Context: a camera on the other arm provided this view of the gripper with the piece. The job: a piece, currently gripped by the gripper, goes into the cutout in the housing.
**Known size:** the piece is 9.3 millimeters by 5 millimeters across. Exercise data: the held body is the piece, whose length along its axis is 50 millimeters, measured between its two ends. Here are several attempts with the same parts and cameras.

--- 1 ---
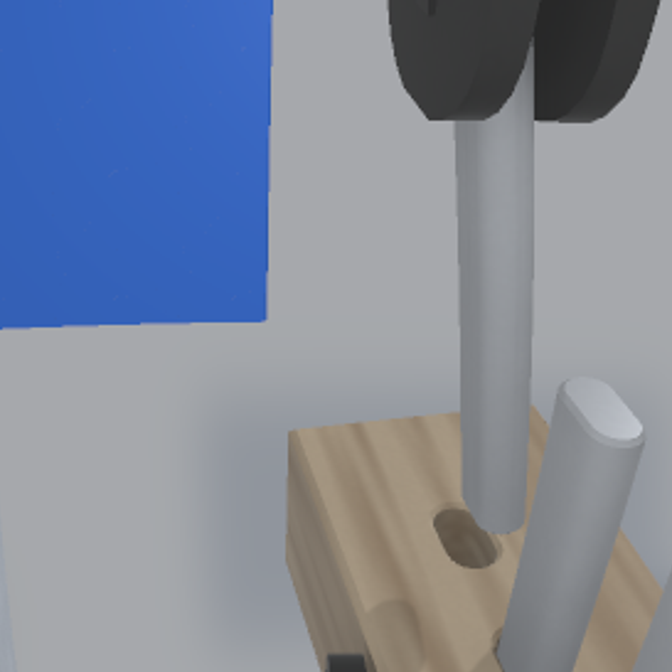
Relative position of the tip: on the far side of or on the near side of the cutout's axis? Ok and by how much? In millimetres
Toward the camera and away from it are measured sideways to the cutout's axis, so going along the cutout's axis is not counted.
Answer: 3.1 mm to the near side
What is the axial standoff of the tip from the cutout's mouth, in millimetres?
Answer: 6.6

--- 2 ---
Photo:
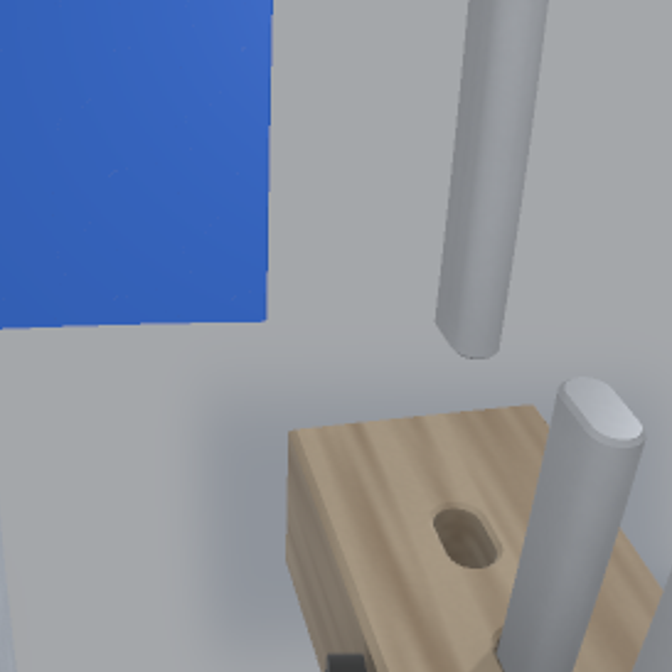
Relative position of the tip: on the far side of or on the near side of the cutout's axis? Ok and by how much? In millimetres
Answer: 5.3 mm to the far side
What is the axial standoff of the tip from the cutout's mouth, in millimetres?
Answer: 20.8

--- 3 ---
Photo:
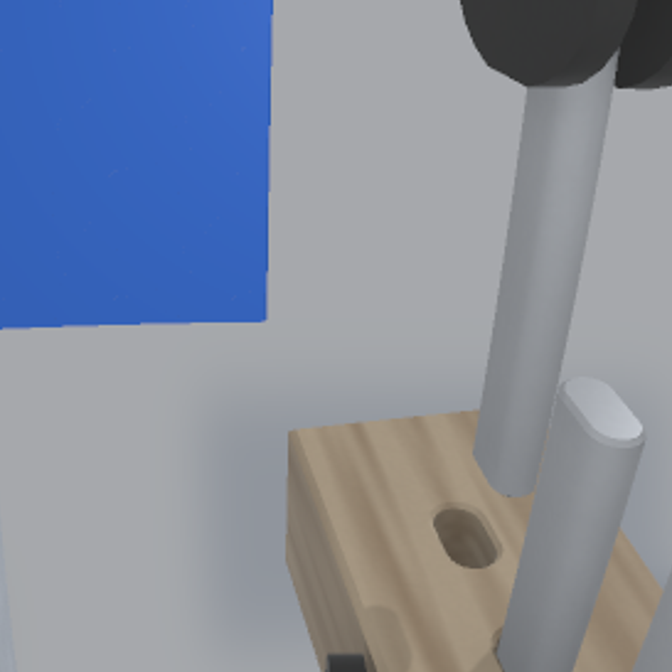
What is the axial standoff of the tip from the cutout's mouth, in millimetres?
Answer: 8.9

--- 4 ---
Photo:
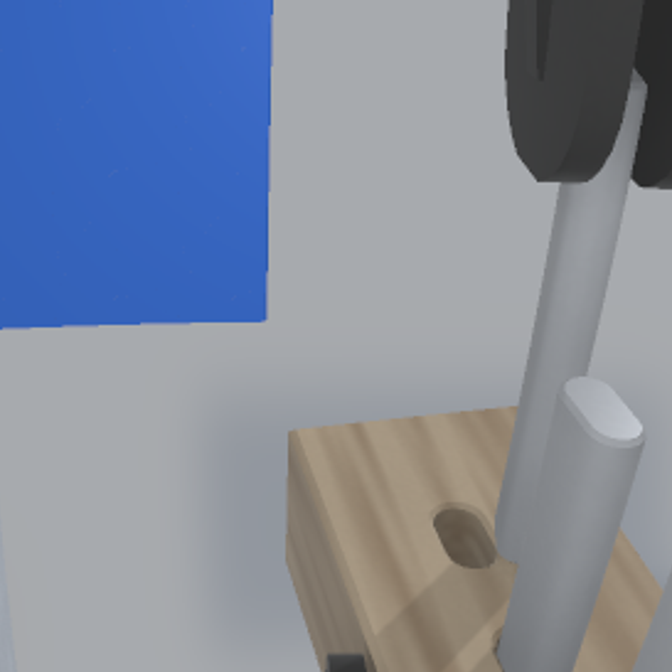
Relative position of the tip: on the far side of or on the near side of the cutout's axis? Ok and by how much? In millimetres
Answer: 0.2 mm to the near side
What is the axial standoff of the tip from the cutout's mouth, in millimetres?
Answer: 1.1

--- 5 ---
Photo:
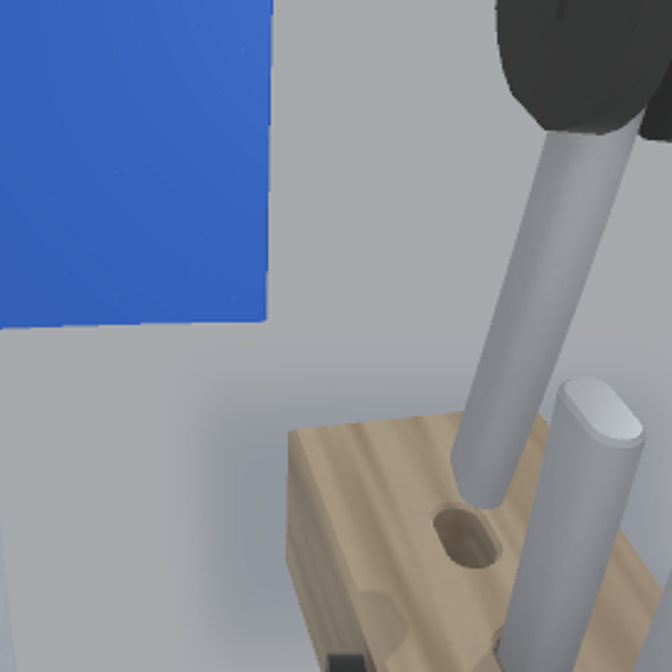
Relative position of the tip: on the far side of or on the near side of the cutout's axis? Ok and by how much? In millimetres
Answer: 0.3 mm to the far side
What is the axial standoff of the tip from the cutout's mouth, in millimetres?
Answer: 7.4

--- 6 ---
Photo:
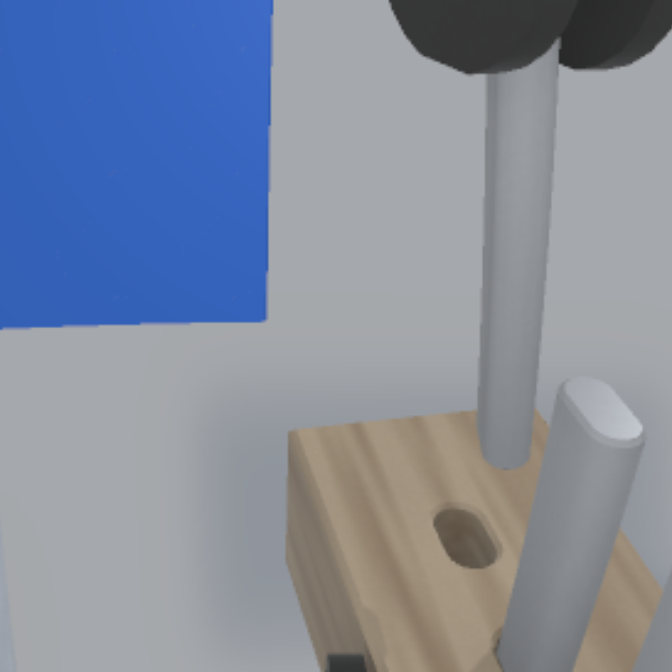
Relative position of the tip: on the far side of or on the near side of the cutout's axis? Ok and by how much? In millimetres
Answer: 3.5 mm to the far side
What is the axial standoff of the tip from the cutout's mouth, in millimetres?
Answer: 10.3

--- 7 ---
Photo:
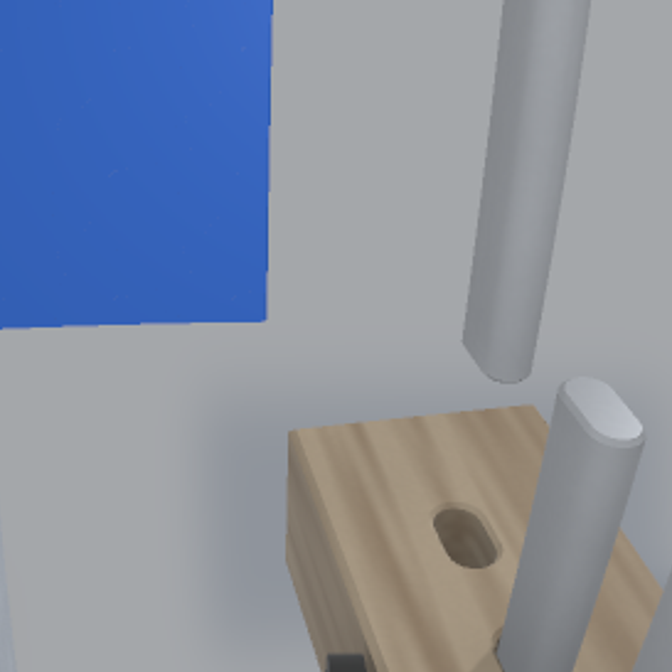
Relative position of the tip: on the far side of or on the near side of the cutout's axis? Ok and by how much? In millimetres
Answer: 0.0 mm
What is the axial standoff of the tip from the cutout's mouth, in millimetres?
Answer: 22.0

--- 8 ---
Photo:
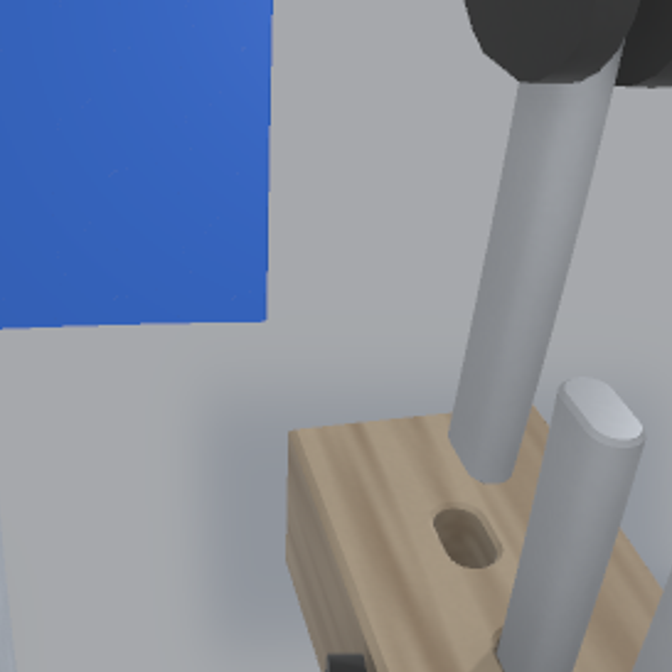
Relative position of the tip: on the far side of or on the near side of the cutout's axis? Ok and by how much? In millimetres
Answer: 0.2 mm to the far side
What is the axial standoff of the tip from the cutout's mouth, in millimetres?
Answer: 10.5
